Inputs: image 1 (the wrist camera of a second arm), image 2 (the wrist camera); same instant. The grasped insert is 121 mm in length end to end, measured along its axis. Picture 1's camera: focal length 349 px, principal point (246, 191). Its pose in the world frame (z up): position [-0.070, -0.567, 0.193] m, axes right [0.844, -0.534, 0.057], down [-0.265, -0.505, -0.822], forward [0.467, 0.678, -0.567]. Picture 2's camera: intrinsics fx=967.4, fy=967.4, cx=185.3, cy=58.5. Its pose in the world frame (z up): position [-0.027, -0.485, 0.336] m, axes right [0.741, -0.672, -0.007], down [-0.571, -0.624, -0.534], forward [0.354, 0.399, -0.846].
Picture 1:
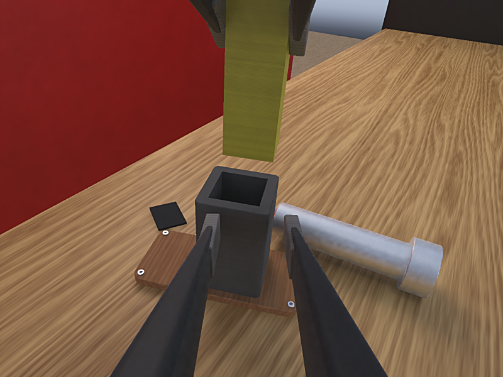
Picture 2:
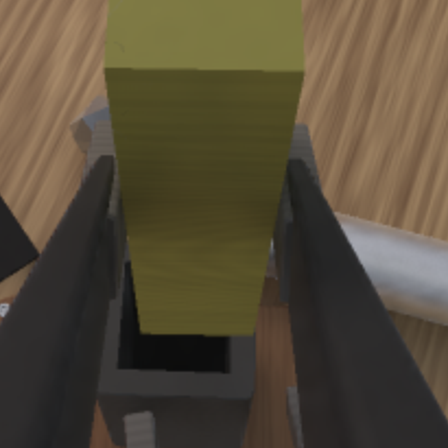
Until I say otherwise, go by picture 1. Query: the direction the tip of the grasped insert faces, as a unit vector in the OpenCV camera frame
[-0.06, 0.82, 0.57]
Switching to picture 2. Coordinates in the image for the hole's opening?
(176, 315)
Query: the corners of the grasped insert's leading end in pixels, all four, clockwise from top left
(145, 228), (251, 230), (253, 335), (140, 333)
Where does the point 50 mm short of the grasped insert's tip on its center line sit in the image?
(199, 196)
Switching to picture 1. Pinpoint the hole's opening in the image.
(239, 187)
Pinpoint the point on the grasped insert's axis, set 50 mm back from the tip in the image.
(259, 52)
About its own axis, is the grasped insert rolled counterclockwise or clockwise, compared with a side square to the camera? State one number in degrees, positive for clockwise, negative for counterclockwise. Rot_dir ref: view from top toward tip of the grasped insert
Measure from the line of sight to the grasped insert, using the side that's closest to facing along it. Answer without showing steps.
8.2
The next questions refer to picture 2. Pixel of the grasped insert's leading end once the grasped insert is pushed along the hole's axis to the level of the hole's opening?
(197, 315)
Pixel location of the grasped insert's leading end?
(197, 280)
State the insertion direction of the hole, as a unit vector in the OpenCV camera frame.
[0.01, 0.53, 0.85]
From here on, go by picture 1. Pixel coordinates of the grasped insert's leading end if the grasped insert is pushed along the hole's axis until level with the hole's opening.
(249, 189)
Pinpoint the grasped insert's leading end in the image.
(252, 147)
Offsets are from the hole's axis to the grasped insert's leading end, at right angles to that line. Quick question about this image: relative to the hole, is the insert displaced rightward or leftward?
It's displaced rightward.
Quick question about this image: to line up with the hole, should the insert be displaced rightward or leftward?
It should be displaced leftward.
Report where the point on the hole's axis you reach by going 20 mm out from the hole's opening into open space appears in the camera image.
(241, 158)
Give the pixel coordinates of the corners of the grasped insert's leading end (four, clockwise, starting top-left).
(233, 133), (279, 140), (273, 162), (222, 154)
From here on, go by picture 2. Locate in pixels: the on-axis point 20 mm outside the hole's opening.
(174, 290)
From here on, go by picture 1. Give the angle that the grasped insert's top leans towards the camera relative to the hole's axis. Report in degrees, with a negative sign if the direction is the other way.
0.1
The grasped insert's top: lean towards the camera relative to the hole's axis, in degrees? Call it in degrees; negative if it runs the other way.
0.1
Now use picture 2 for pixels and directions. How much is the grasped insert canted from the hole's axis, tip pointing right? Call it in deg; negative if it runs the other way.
-0.3
